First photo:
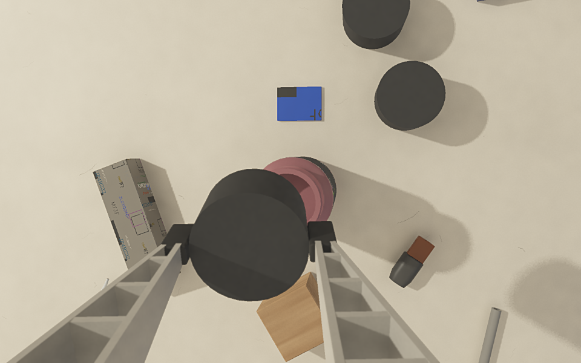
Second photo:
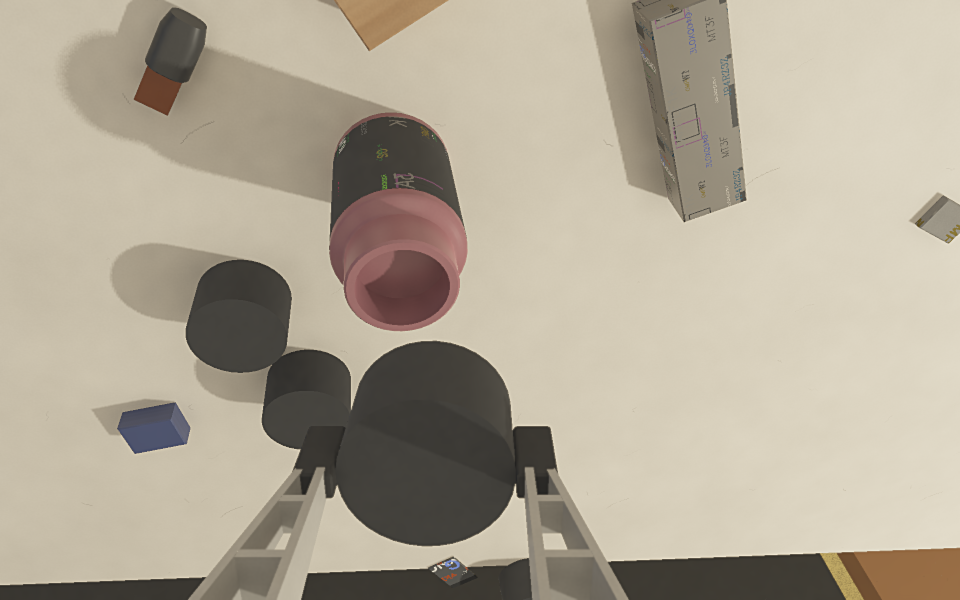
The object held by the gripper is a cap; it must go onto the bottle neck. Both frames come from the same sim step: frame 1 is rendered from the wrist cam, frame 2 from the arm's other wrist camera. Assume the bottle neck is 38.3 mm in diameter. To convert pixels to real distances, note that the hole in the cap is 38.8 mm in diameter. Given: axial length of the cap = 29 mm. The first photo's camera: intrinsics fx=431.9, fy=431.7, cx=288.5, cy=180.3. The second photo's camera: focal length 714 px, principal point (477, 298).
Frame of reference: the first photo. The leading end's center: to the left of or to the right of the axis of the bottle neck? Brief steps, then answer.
Leading end at (255, 217), bottle neck at (286, 202)
Gap along the axis ≈ 54.2 mm
Pushed straight on, it lands at (276, 202)
Its miss has a component of 9.7 px left
Scale that way ≈ 1.84 px/mm
Offset = 9.7 / 1.84 = 5.3 mm
Answer: left
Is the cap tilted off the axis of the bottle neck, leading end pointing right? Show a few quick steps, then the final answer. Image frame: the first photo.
Leading end at (255, 217)
20 mm back along its center line: (251, 238)
If it were straight, that would be at (243, 225)
The difference has a component of 7.2 px right
At about 2.64 px/mm, that's 7.2 / 2.64 = 2.7 mm
Its tail end leans asin(2.7 / 20) = 8° that way, so its leading end points left
Answer: no
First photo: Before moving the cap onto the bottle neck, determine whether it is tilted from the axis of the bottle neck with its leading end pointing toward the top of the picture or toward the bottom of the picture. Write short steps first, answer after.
Leading end at (255, 217)
20 mm back along its center line: (251, 238)
If it were straight, that would be at (243, 225)
The difference has a component of 13.6 px toward the bottom of the picture
At about 2.68 px/mm, that's 13.6 / 2.68 = 5.1 mm
Its tail end leans asin(5.1 / 20) = 15° that way, so its leading end points toward the top of the picture
Answer: up
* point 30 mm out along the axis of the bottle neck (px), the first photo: (277, 209)
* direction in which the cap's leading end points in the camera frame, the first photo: [0.00, -0.31, 0.95]
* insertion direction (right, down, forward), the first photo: [0.14, -0.06, 0.99]
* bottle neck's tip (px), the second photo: (402, 289)
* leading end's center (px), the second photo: (432, 409)
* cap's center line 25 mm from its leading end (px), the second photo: (426, 466)
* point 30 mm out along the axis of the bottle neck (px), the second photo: (408, 350)
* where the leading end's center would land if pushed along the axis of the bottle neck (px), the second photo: (418, 288)
